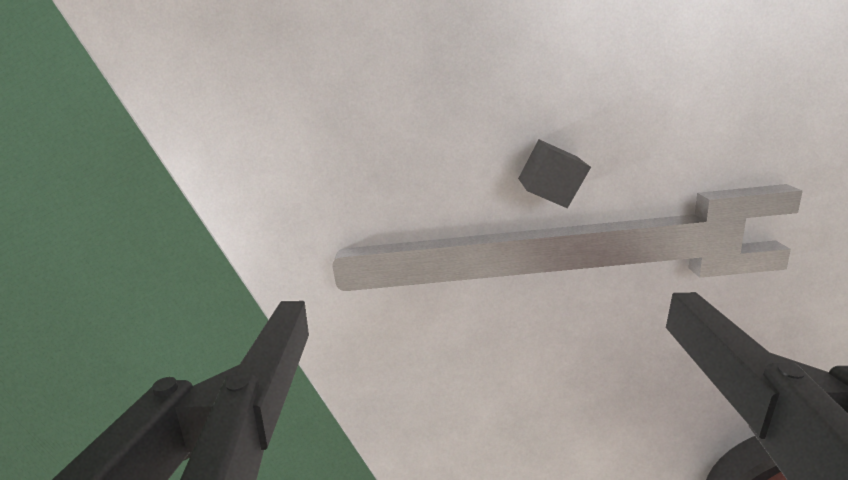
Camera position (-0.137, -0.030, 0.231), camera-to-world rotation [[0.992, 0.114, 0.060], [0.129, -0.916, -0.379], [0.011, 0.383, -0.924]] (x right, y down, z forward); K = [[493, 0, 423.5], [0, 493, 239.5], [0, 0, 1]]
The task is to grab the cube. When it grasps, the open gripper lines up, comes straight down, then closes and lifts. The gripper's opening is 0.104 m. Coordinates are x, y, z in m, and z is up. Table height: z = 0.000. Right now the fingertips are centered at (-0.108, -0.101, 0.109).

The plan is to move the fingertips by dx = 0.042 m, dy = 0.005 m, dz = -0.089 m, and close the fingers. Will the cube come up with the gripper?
No.

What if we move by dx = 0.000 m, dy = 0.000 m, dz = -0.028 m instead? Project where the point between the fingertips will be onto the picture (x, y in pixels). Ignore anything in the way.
(477, 272)

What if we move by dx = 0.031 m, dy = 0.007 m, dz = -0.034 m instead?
(565, 256)

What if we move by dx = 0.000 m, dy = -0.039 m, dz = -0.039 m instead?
(457, 348)

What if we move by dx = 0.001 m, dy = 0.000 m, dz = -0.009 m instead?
(489, 300)

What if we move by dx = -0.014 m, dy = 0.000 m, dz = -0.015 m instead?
(436, 284)

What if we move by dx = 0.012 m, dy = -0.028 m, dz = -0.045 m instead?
(489, 319)

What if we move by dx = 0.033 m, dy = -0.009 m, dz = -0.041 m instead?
(554, 286)

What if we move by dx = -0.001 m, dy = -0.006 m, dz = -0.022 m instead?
(472, 293)
